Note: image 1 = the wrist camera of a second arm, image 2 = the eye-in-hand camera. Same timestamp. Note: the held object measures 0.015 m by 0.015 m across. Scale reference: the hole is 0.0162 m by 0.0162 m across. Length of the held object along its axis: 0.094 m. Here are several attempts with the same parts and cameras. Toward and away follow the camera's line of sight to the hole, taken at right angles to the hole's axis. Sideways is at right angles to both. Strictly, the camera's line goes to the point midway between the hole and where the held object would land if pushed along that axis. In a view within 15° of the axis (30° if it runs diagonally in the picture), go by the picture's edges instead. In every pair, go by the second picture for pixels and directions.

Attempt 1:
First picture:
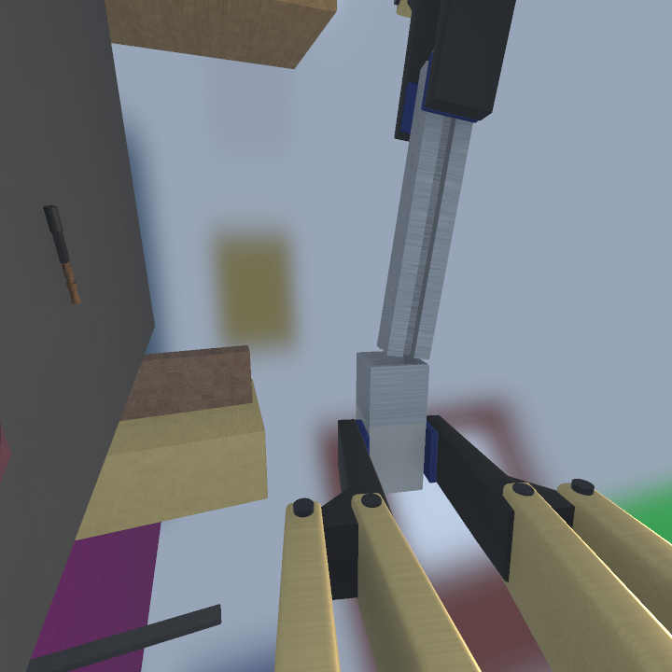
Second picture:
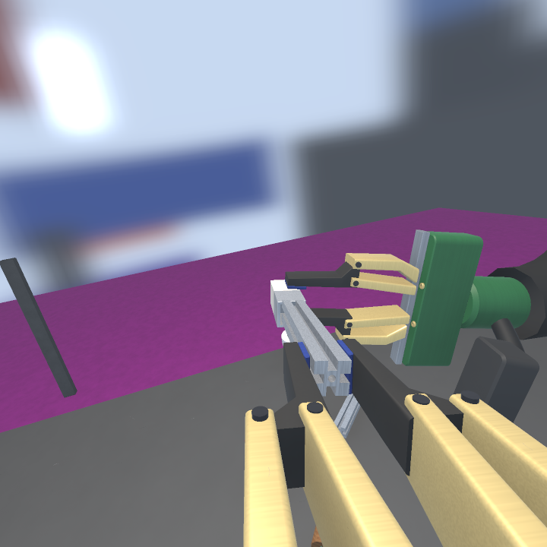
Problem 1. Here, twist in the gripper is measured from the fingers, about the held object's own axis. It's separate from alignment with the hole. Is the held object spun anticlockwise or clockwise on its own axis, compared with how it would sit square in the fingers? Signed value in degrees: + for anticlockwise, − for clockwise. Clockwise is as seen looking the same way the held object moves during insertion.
-3

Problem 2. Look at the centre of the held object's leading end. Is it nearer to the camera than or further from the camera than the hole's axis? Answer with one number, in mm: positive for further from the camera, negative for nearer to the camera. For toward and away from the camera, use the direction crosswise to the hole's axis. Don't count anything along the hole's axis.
-4

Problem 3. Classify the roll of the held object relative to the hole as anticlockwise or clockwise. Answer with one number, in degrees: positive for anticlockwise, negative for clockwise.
-3

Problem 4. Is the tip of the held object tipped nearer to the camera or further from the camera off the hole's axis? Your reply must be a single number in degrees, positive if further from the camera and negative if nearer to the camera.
8

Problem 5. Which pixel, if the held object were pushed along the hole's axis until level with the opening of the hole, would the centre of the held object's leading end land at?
[291, 309]

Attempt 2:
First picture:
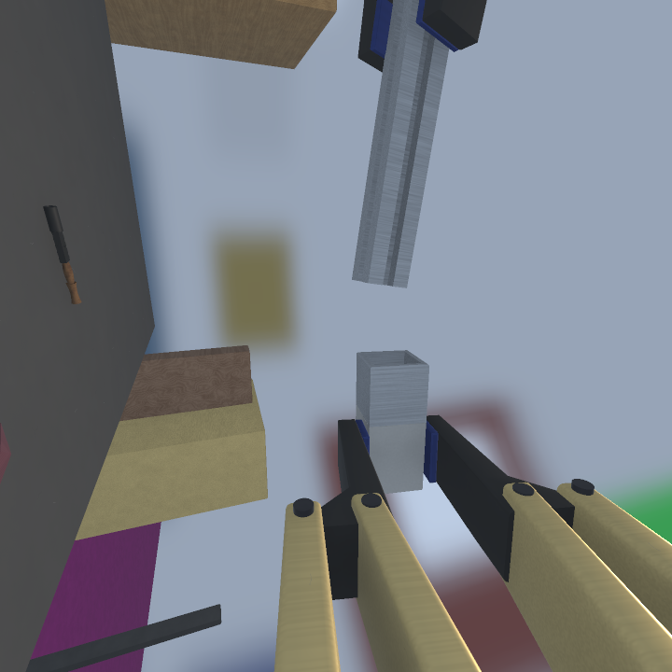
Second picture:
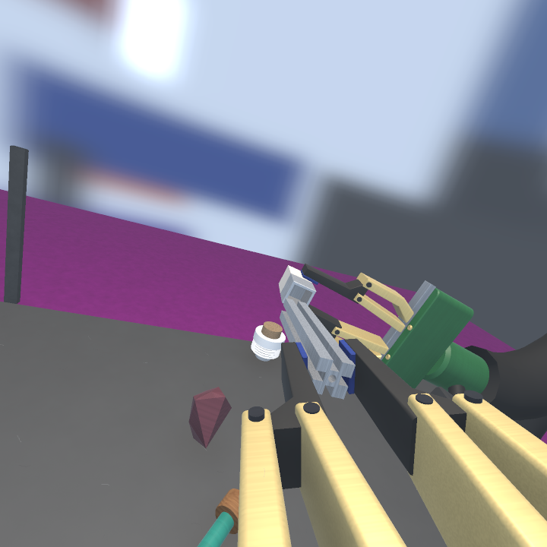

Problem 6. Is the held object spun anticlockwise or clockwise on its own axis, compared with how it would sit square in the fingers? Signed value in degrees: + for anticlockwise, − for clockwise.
-17

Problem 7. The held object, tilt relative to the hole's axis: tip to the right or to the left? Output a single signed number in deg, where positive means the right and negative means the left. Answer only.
-6

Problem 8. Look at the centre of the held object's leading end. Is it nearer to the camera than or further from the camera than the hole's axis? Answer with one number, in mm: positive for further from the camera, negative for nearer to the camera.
-3

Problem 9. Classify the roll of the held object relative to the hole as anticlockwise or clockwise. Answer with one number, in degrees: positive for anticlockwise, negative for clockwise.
9

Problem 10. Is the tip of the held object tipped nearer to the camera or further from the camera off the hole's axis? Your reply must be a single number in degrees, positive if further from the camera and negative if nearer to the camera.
6

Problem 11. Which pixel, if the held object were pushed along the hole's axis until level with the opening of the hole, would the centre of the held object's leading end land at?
[289, 296]

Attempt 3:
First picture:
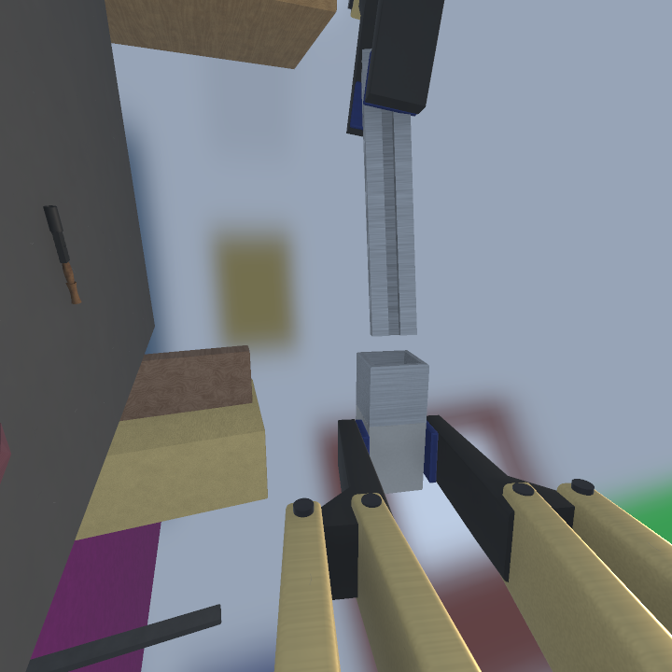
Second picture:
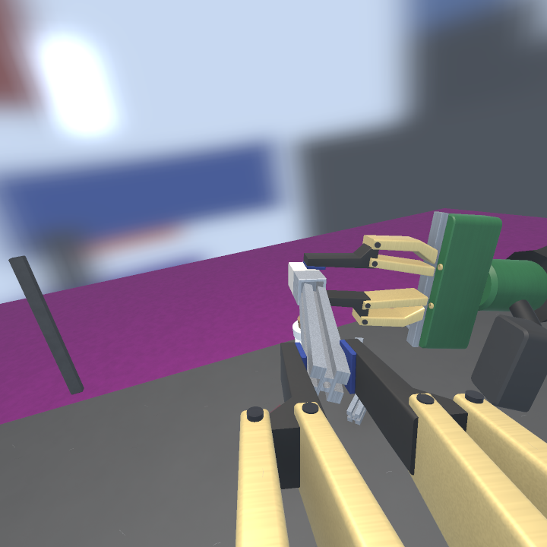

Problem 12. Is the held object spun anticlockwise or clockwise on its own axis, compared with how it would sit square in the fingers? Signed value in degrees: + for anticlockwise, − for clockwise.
-12

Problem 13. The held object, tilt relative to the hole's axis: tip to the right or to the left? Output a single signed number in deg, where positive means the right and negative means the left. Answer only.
10

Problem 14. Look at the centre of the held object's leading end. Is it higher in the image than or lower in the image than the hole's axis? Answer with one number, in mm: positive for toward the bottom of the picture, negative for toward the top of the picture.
-1

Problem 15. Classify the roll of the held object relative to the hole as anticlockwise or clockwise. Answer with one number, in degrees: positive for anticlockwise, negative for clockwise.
-12

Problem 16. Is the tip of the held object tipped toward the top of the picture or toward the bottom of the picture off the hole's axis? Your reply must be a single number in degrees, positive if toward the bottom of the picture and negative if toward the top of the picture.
-1

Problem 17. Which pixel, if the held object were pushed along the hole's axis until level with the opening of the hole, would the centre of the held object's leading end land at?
[309, 291]
